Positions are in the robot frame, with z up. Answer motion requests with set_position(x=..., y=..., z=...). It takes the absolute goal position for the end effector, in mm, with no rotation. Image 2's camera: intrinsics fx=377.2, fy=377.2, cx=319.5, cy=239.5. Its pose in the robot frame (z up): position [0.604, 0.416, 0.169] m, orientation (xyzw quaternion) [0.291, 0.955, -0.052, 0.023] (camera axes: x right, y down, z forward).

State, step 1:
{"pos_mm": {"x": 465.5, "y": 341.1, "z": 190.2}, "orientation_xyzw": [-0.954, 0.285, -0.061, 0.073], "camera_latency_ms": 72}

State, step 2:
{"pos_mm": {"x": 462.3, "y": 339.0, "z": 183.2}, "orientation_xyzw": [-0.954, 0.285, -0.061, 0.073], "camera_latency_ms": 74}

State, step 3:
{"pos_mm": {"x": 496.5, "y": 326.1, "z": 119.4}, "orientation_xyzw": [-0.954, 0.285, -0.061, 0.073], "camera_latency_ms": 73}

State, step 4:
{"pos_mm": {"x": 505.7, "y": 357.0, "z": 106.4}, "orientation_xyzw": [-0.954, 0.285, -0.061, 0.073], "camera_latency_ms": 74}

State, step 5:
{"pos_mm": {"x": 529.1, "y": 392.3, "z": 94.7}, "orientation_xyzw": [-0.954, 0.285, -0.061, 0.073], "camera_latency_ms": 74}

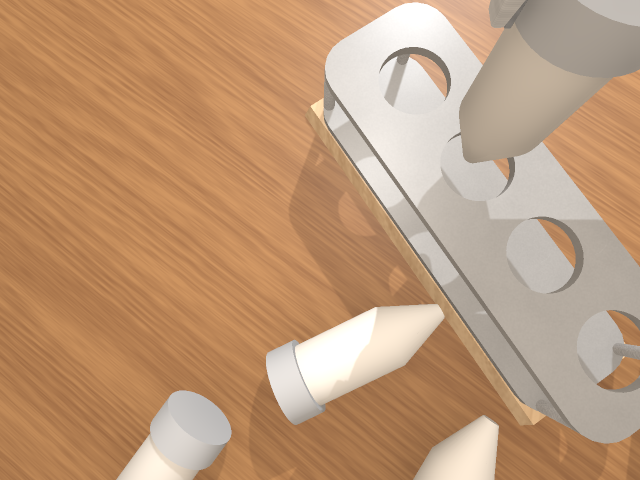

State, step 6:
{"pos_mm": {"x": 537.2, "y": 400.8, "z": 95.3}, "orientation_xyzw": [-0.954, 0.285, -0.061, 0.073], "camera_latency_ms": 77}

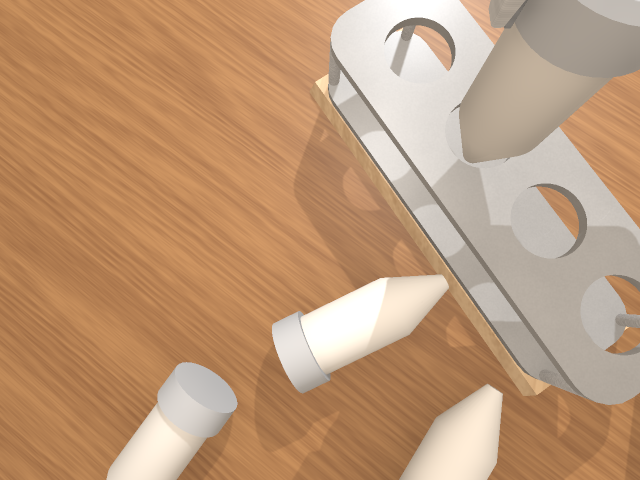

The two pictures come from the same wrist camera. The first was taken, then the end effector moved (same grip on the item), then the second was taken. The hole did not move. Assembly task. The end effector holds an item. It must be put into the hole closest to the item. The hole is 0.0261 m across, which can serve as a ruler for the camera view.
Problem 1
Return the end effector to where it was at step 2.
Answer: set_position(x=462.3, y=339.0, z=183.2)
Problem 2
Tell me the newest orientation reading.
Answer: [-0.954, 0.285, -0.061, 0.073]
